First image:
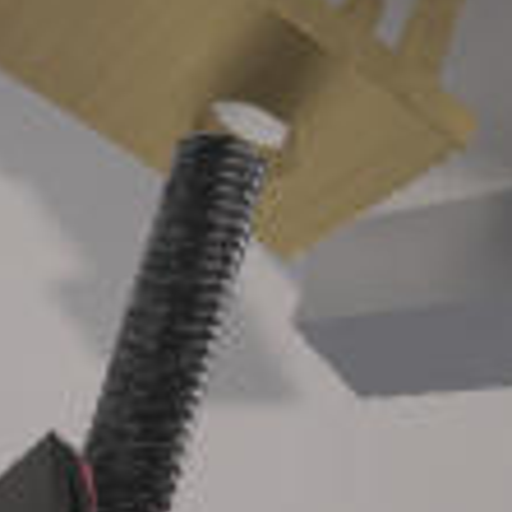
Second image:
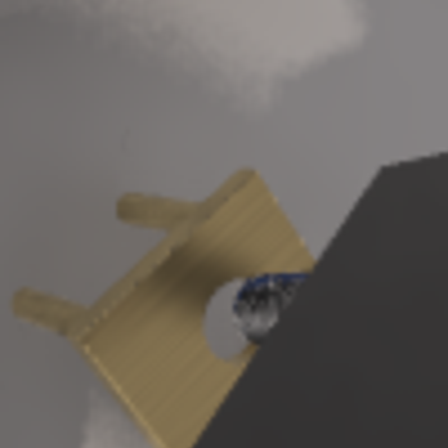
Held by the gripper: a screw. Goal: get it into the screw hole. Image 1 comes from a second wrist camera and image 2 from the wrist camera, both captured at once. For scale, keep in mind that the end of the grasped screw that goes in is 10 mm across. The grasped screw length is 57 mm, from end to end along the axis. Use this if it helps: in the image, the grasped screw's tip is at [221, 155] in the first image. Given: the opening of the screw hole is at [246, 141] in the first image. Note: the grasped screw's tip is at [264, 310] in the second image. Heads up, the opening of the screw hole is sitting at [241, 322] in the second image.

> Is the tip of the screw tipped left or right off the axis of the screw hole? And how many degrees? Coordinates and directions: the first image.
Left, 8°
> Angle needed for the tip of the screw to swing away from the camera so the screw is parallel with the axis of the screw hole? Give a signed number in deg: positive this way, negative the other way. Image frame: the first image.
4
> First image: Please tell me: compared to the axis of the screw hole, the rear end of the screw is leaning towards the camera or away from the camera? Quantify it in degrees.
Away, 4°
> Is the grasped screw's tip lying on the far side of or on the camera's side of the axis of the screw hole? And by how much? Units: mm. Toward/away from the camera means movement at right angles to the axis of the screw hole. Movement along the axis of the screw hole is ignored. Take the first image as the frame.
Far side, 3.0 mm
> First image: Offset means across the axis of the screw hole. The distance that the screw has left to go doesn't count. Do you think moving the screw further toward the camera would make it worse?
No
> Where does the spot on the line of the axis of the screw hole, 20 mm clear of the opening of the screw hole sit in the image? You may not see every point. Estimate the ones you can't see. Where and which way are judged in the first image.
[175, 297]
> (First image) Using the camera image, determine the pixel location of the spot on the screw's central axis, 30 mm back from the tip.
[144, 420]
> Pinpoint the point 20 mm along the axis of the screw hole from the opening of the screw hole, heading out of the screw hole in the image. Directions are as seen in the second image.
[327, 345]
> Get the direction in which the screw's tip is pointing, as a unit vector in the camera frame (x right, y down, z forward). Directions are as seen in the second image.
[-0.59, 0.03, 0.81]
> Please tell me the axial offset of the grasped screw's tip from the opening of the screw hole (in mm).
0.8 mm
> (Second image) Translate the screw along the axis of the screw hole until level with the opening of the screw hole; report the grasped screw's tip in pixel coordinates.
[261, 309]
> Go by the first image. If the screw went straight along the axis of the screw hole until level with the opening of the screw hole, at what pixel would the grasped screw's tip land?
[224, 149]
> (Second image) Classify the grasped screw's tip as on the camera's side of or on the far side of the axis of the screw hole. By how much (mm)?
Far side, 2.6 mm
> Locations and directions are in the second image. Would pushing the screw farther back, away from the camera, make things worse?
Yes
